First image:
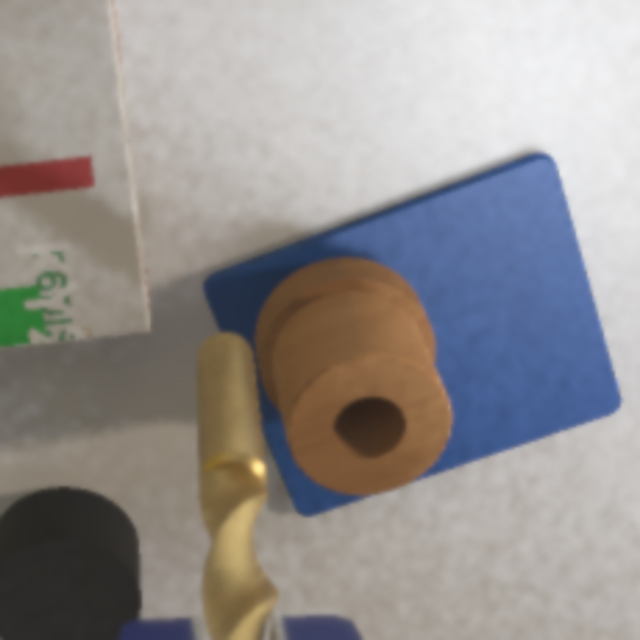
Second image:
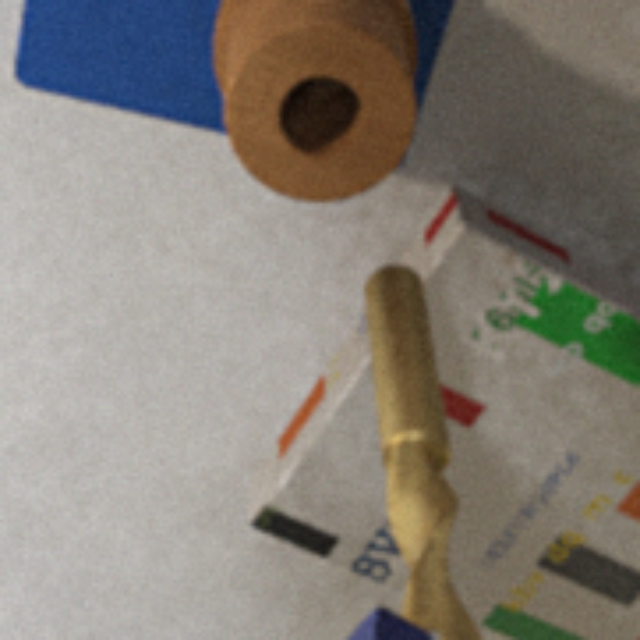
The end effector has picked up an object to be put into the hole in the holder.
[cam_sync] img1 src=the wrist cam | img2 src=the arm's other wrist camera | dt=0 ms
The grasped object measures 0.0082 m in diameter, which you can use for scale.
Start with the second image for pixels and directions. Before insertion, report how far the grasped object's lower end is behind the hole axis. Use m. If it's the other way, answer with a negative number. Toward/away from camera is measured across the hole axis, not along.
0.0252
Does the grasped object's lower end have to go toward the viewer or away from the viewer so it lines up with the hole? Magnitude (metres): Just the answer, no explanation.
Toward, 0.0252 m
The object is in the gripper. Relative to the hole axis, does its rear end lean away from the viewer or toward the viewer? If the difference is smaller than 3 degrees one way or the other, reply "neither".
Away
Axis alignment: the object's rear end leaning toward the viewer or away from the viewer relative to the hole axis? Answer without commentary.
Away
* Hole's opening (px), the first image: [369, 427]
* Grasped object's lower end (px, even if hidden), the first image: [224, 356]
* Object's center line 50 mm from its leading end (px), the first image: [237, 545]
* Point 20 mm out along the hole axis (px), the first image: [393, 504]
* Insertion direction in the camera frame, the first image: [-0.02, -0.47, 0.88]
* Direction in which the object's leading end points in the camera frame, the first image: [0.03, -0.41, 0.91]
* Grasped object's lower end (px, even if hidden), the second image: [393, 286]
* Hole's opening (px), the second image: [320, 116]
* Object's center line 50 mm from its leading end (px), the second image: [428, 542]
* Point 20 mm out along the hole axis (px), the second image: [326, 183]
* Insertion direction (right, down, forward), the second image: [-0.05, -0.54, 0.84]
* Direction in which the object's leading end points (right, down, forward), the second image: [-0.05, -0.61, 0.79]
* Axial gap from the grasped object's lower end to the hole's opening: 0.0017 m
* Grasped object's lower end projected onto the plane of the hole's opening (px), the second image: [392, 280]
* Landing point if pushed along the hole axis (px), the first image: [223, 350]
